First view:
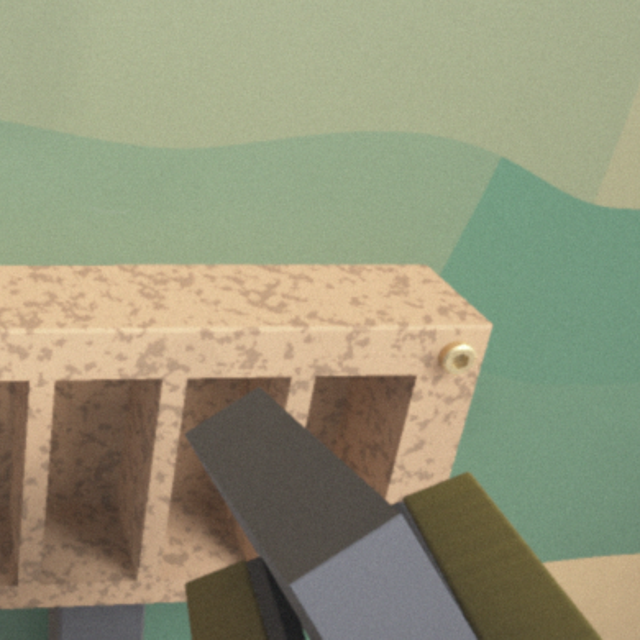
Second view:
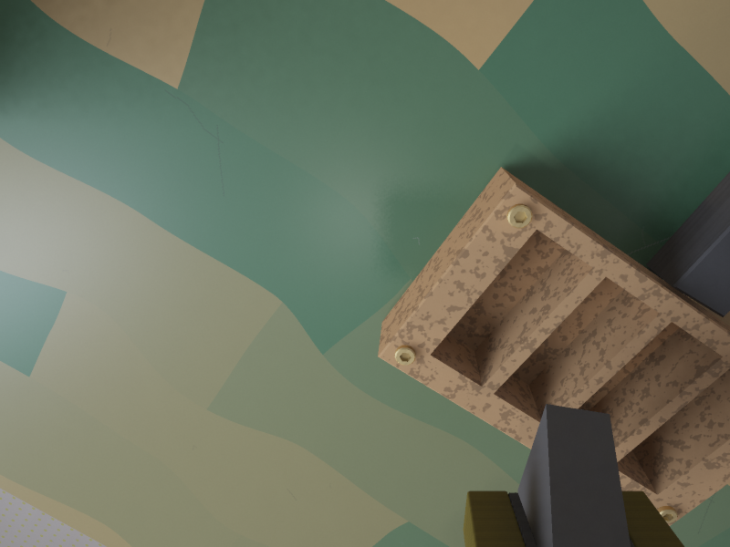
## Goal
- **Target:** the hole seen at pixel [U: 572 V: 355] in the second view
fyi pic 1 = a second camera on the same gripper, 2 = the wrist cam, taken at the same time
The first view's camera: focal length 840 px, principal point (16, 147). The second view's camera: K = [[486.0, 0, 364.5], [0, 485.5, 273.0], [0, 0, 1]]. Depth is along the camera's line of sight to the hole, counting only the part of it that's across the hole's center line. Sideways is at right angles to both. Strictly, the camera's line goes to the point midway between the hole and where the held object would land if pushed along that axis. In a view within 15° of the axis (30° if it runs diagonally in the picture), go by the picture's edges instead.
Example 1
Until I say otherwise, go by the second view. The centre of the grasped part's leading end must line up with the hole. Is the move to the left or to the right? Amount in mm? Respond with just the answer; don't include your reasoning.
right, 13 mm

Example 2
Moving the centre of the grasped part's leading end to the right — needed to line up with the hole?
yes

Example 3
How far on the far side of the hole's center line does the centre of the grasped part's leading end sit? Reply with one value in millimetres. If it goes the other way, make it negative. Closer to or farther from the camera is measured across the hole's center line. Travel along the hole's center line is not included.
7

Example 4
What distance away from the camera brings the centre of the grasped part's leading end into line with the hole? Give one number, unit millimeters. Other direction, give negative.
-7

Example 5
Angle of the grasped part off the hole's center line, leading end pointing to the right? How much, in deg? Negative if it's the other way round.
16

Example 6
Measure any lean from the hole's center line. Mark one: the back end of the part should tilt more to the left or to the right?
right

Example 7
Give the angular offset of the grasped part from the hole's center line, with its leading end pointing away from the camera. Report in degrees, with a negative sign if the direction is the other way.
-12

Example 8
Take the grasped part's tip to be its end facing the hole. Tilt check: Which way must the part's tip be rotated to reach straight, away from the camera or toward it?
The tip must be rotated 12° away from the camera.

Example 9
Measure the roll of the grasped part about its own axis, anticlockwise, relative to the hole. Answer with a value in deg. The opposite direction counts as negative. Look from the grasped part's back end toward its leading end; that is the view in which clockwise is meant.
33

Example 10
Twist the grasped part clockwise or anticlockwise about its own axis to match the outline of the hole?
clockwise
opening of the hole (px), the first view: (222, 483)
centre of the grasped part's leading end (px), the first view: (291, 525)
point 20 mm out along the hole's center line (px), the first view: (264, 580)
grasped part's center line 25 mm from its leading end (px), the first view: (377, 632)
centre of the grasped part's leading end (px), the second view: (558, 455)
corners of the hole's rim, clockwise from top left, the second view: (605, 276), (659, 313), (542, 424), (493, 393)
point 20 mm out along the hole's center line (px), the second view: (598, 403)
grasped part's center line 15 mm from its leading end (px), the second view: (562, 522)
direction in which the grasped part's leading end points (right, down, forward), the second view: [0.23, -0.64, 0.73]
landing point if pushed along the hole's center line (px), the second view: (534, 392)
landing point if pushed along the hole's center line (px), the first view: (235, 412)

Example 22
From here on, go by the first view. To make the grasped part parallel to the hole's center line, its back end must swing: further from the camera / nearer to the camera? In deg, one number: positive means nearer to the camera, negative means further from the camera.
-19

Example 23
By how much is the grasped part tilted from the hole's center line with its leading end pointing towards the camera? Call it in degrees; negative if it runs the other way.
-19
